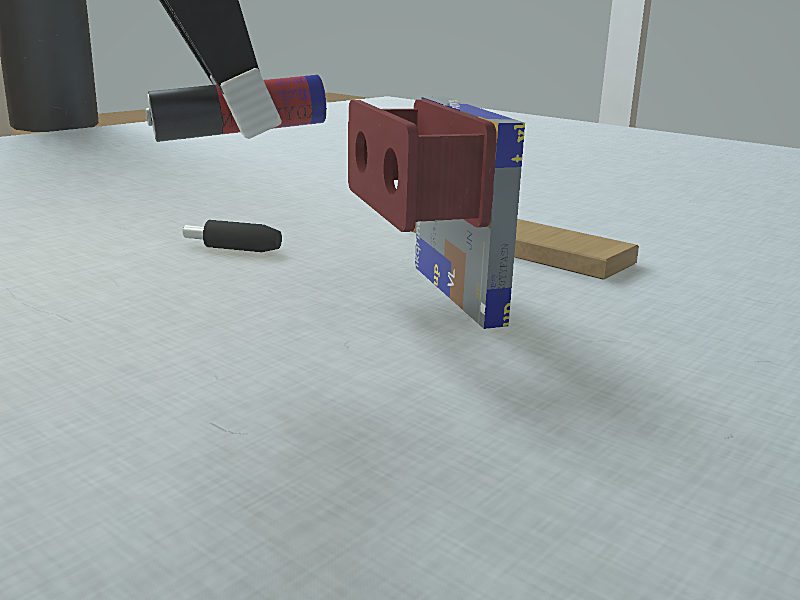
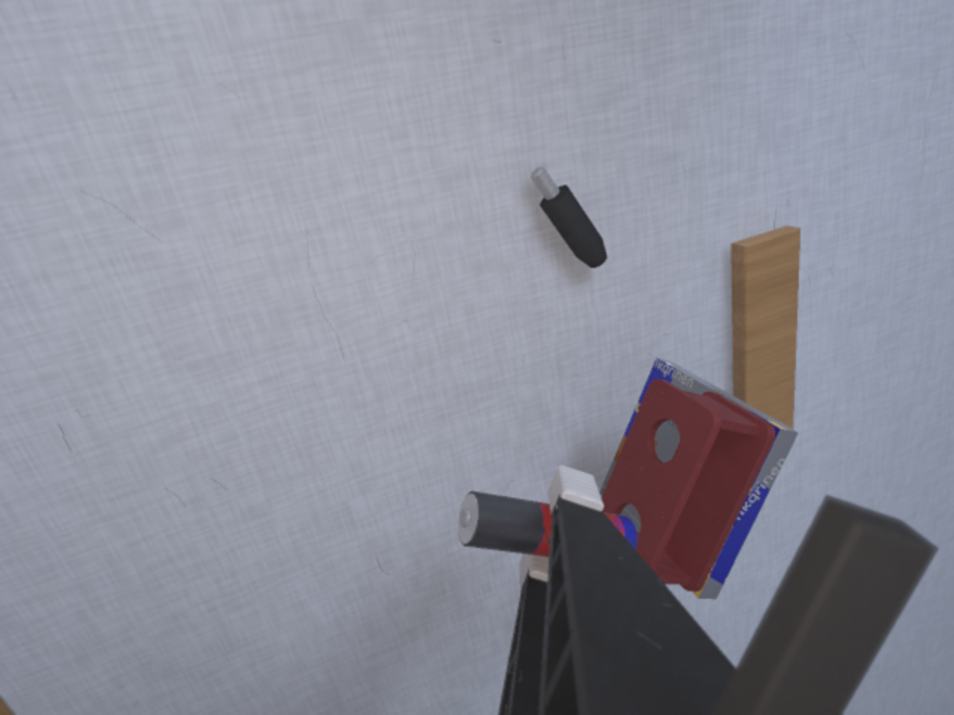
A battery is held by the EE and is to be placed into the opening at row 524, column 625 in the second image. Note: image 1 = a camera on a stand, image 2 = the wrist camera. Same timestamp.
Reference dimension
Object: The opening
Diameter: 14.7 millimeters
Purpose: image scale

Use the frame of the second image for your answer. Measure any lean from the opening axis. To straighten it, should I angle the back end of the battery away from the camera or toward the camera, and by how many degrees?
Toward the camera, 4 degrees

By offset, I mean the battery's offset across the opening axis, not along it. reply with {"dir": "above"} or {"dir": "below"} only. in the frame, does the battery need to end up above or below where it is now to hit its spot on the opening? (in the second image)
{"dir": "above"}

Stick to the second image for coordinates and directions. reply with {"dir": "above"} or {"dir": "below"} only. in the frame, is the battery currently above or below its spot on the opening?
{"dir": "below"}

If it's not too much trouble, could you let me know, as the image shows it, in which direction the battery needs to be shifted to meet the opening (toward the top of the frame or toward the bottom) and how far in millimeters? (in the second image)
Toward the top of the frame, 5 mm

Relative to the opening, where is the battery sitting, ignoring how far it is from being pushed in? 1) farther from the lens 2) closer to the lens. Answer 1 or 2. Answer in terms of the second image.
2

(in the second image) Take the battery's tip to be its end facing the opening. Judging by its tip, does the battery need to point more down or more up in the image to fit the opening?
up
